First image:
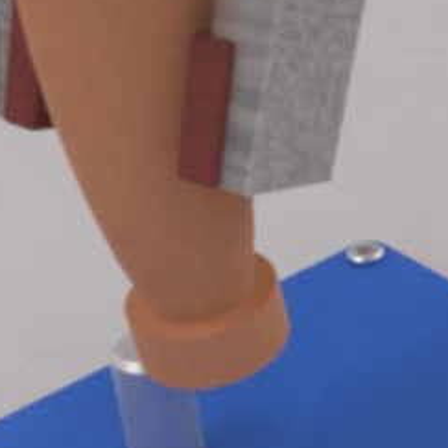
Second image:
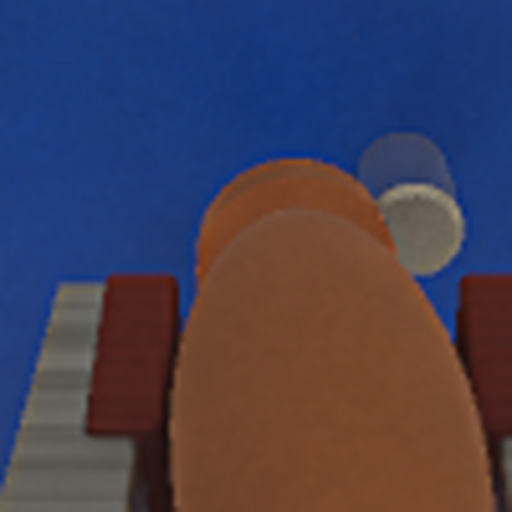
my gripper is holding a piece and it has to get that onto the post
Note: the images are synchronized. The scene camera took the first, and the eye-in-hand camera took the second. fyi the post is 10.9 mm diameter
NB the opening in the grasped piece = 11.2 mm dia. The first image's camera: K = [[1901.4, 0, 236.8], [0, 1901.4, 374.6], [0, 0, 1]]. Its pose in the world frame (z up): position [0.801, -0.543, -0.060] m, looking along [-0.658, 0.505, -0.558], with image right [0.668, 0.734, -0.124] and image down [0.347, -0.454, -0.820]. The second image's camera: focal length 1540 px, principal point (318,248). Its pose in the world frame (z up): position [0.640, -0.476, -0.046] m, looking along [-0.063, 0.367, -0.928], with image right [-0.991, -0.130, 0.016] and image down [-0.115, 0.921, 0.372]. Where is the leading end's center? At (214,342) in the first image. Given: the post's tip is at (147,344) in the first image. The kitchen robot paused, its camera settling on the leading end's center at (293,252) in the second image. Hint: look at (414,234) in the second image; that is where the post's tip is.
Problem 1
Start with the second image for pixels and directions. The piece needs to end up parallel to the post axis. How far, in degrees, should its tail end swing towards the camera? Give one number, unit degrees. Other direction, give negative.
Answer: -5
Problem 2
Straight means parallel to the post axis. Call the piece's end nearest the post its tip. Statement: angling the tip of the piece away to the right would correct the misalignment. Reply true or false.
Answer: true
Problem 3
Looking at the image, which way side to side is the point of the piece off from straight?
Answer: Left
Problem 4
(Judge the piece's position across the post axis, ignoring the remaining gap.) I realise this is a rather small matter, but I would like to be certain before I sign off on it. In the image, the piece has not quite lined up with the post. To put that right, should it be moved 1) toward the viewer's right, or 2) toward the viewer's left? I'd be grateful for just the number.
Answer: 1
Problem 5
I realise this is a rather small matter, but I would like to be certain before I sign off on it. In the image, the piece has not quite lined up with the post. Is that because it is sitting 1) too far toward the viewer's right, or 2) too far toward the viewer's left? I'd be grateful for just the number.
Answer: 2
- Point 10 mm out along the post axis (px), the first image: (136,283)
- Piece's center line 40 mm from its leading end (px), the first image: (139,78)
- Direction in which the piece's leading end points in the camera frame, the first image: [0.22, 0.78, 0.58]
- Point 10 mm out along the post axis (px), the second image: (421,270)
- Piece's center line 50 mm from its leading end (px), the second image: (325,444)
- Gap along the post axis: 0.0046 m
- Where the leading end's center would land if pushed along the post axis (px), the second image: (293,236)
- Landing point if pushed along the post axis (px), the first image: (219,371)
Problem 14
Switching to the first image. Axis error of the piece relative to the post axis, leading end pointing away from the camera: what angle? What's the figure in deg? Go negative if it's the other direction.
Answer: +2
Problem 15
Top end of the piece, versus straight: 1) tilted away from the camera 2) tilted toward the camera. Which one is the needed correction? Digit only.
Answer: 1
